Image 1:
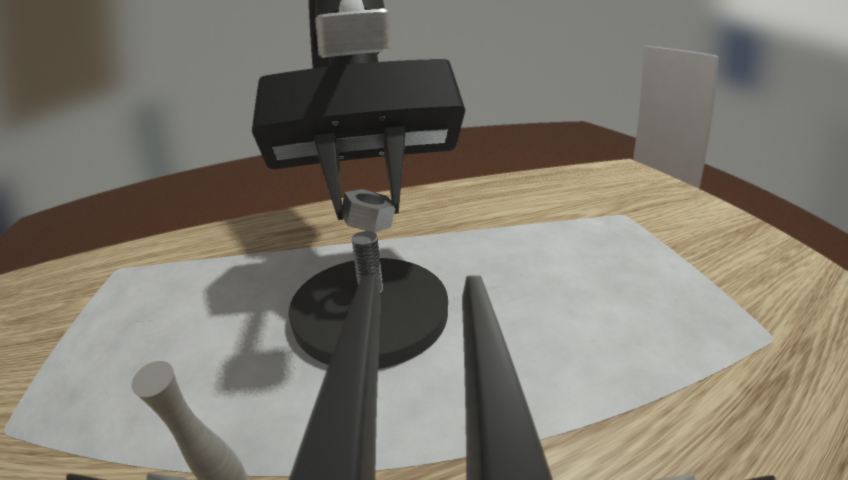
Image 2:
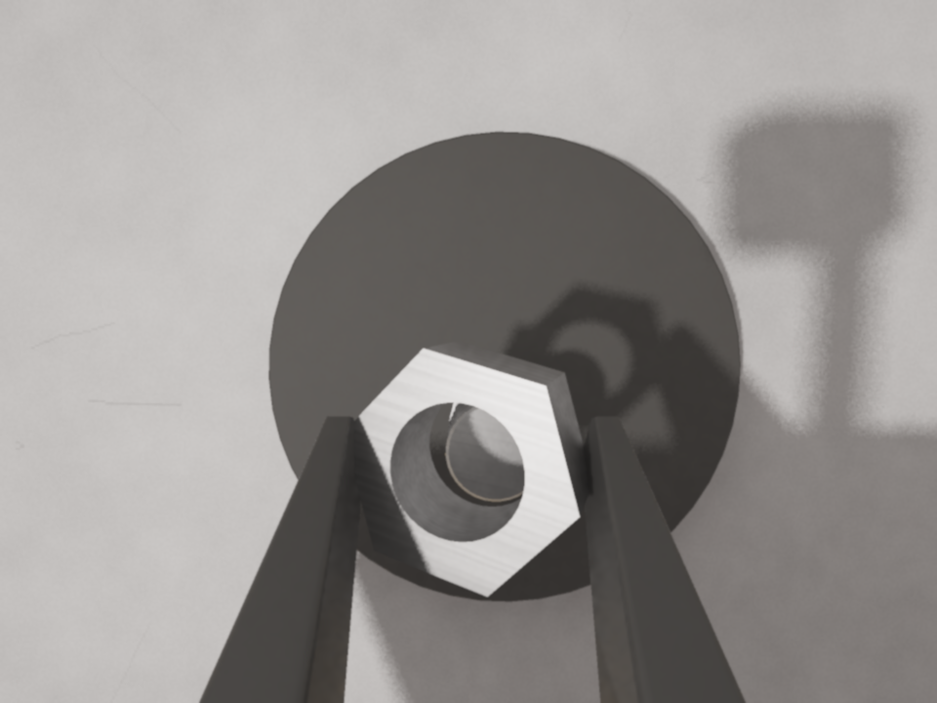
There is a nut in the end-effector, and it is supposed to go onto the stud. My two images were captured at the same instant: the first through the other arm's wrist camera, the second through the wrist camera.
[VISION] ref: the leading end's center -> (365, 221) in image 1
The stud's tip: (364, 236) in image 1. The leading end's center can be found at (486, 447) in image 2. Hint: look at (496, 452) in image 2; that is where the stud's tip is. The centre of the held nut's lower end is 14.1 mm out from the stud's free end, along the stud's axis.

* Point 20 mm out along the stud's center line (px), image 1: (361, 211)
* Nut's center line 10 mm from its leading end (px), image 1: (368, 208)
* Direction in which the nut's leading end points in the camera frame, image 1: [-0.24, 0.89, 0.39]
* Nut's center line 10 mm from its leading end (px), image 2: (469, 461)
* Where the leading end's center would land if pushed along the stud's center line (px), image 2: (485, 431)
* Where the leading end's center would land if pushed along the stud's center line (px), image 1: (367, 238)

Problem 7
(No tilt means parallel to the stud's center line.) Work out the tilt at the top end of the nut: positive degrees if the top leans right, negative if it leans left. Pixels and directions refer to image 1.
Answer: +17°

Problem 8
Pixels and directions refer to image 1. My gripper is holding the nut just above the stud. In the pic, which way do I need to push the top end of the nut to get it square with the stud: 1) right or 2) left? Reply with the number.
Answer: 2

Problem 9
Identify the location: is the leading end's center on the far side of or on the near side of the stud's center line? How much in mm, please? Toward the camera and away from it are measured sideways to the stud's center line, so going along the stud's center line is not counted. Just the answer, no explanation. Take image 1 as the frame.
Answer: Near side, 4.0 mm

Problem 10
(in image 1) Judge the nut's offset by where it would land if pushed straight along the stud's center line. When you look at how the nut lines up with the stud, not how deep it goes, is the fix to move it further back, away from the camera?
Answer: Yes
